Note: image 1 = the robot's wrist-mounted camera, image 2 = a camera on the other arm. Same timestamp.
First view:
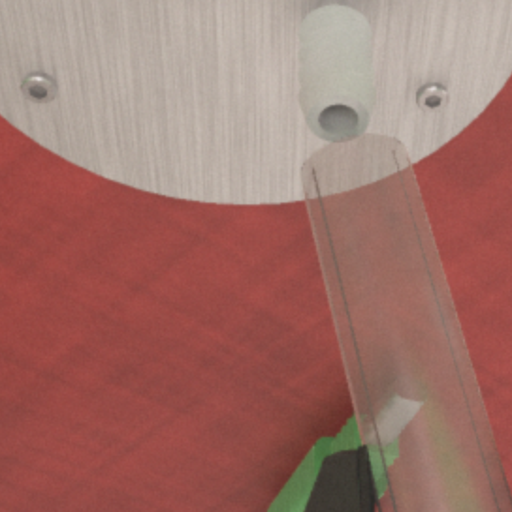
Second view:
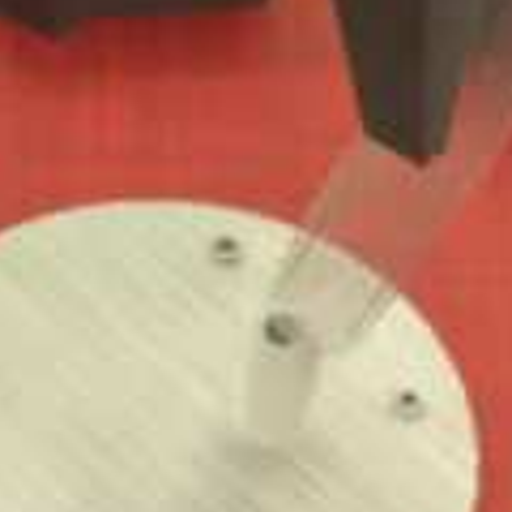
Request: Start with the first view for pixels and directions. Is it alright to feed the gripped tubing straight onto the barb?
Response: No. Tilt the gripped tubing's tail end 10.3 degrees left and 14.5 degrees closer to the camera, pivoting on its leading end. Move the gripped tubing 2 mm left and 3 mm closer to the camera. Then guide it straight on.
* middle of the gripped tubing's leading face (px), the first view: (353, 164)
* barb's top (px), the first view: (338, 119)
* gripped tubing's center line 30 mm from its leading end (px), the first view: (420, 414)
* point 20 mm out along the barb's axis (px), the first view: (343, 249)
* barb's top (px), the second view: (282, 329)
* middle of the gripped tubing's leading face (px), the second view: (315, 311)
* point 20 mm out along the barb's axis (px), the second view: (296, 205)
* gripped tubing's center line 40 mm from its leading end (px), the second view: (480, 61)
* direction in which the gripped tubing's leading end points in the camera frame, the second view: [-0.38, 0.53, 0.76]
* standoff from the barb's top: 4 mm
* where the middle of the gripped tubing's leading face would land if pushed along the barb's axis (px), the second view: (311, 337)
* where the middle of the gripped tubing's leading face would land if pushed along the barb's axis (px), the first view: (352, 138)

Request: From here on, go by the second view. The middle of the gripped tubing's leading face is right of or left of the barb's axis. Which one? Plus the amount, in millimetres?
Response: right, 3 mm

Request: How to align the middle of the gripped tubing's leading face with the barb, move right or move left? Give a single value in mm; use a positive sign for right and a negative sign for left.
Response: -3
